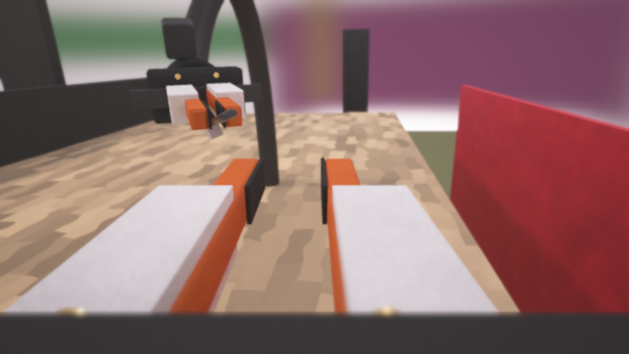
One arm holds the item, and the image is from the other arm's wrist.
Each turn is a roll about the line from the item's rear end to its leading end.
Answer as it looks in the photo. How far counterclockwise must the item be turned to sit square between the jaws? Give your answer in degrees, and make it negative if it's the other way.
-18
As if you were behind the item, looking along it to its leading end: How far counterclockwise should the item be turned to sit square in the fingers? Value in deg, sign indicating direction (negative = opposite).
+18
